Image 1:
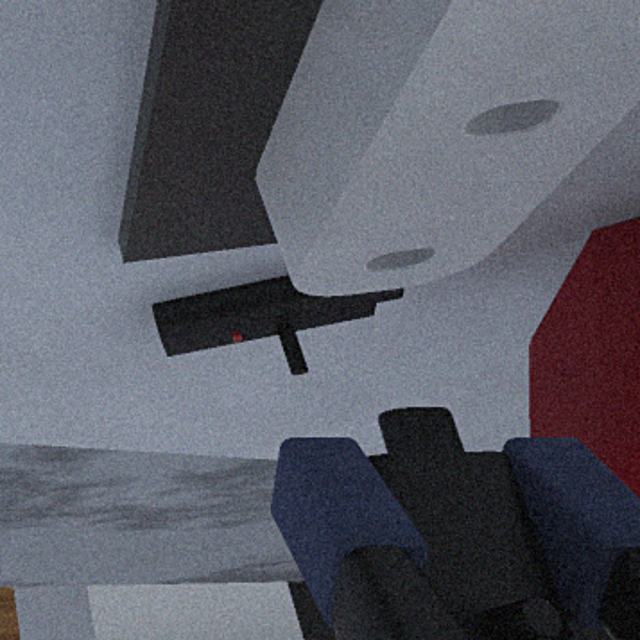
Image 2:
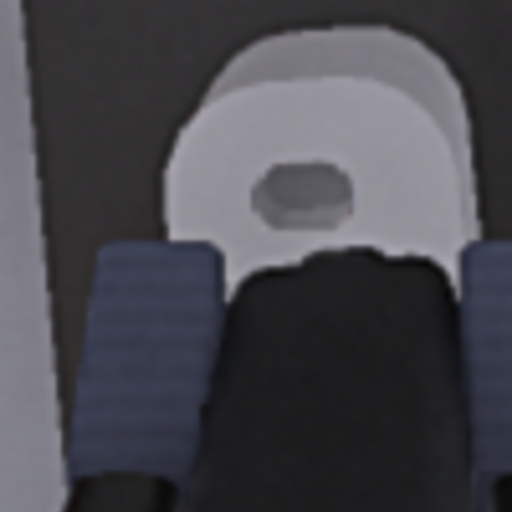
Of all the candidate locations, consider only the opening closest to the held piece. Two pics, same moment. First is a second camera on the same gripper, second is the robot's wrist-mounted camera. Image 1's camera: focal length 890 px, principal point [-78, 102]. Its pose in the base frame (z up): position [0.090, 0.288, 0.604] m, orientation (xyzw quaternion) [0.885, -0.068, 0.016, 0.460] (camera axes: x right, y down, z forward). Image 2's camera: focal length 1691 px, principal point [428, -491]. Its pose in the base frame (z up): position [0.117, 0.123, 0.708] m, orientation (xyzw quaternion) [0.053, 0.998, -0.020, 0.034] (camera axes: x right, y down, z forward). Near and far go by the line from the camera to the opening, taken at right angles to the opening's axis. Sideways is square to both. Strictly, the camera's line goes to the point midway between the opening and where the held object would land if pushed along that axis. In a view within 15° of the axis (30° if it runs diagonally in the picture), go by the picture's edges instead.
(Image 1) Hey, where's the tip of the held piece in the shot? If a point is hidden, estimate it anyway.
[413, 413]
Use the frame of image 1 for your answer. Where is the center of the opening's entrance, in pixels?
[401, 260]
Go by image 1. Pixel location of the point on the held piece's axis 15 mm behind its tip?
[457, 554]
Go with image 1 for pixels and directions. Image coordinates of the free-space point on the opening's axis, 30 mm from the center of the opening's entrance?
[510, 509]
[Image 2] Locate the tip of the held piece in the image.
[345, 279]
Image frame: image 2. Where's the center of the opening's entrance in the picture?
[303, 198]
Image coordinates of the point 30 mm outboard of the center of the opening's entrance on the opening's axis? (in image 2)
[241, 356]
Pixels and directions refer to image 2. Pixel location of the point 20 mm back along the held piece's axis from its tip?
[336, 411]
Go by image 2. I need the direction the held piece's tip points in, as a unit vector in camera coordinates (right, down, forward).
[-0.02, 0.03, 1.00]
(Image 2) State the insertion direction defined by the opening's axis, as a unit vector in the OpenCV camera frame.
[0.07, 0.04, 1.00]
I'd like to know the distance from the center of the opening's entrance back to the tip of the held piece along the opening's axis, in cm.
1.88
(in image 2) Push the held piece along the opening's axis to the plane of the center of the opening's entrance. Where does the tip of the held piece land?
[370, 189]
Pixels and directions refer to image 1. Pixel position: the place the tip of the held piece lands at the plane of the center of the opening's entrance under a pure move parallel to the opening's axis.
[354, 267]
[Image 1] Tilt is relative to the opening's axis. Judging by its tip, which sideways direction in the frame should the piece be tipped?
Left
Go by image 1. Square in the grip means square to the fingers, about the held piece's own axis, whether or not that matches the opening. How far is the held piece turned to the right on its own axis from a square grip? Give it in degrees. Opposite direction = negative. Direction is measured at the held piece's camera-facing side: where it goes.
-4.6
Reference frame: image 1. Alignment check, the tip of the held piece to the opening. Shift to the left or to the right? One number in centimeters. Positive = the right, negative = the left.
0.55
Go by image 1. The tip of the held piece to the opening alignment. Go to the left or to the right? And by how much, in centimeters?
0.55 cm right
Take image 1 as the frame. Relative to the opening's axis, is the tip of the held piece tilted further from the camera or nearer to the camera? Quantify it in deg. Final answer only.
3.0° further
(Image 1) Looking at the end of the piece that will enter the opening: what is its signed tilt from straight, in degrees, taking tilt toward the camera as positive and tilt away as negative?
-3.0°
